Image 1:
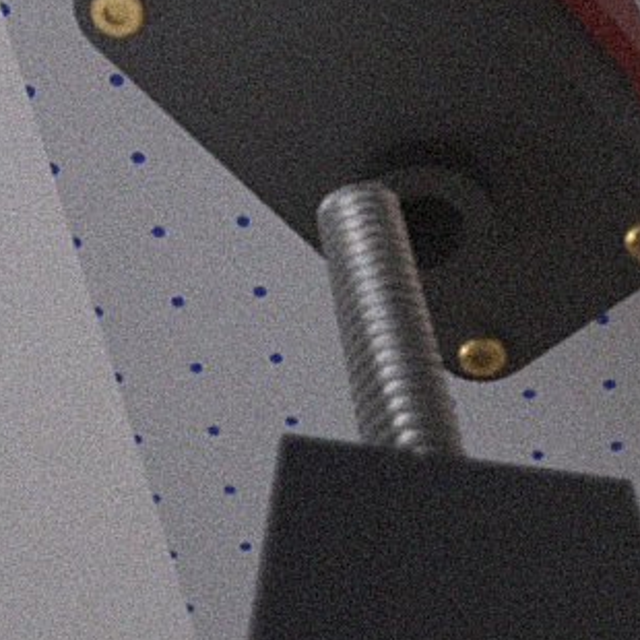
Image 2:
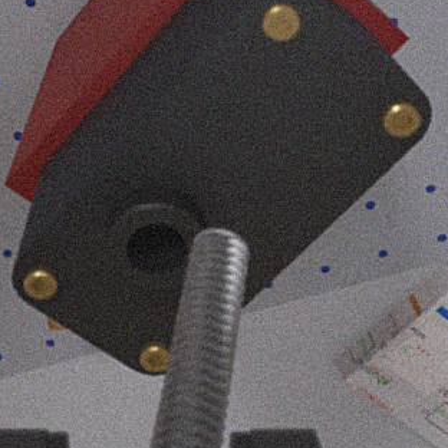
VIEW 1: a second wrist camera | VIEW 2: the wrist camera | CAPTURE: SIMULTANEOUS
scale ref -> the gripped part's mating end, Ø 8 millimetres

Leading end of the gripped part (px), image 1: (357, 208)
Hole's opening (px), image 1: (423, 233)

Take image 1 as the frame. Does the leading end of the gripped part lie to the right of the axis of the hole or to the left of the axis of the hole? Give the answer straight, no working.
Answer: Left

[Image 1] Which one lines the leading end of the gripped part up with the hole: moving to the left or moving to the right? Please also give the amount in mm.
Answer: 7 mm right

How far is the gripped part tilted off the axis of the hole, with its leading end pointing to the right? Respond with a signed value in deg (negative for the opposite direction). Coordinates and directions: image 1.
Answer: -14

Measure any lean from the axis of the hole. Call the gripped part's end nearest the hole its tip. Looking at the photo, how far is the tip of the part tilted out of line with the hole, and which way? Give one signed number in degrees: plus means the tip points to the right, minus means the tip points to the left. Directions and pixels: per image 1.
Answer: -14°
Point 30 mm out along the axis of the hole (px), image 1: (425, 465)
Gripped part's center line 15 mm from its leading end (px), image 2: (203, 346)
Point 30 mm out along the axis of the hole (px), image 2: (159, 413)
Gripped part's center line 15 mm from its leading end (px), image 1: (390, 349)

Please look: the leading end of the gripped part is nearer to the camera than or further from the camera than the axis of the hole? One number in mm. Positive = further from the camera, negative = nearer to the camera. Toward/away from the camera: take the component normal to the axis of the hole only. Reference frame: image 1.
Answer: -10

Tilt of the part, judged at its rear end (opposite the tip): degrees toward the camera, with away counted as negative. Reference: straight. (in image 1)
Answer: -15°
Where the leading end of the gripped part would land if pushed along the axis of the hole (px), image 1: (362, 151)
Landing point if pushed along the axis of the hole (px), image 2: (214, 205)
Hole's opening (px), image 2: (156, 249)
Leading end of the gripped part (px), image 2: (221, 246)

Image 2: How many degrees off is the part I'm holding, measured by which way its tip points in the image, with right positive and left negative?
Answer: 14°

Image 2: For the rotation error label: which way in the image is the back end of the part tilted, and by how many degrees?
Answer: Left, 14°

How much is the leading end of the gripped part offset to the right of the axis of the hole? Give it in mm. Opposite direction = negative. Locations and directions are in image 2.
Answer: 10

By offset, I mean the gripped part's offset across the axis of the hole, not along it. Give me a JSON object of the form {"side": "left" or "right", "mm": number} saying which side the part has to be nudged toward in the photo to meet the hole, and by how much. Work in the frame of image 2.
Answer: {"side": "left", "mm": 10}
